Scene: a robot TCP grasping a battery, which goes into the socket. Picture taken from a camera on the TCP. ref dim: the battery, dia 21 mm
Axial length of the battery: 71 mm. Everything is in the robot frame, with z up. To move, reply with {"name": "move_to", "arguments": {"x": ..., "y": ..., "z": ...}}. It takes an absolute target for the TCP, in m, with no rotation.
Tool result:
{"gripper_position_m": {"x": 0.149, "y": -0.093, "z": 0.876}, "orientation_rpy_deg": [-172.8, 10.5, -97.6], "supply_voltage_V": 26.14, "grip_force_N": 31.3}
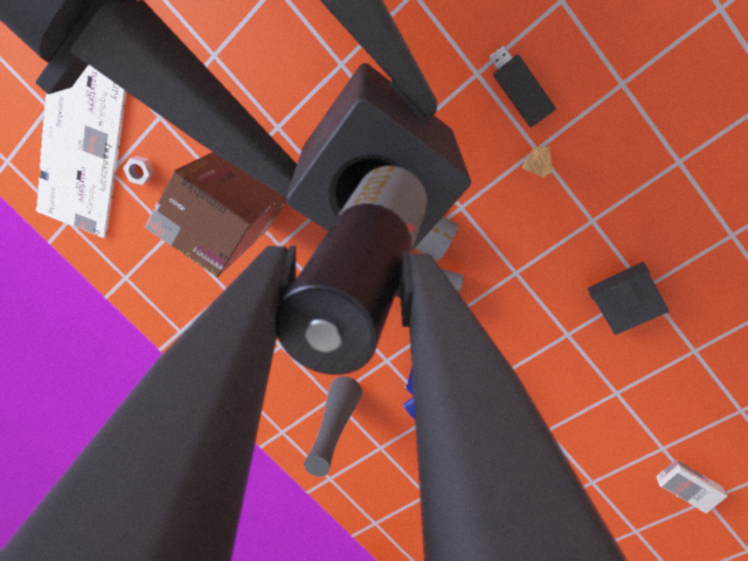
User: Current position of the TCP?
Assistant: {"x": 0.149, "y": -0.093, "z": 0.876}
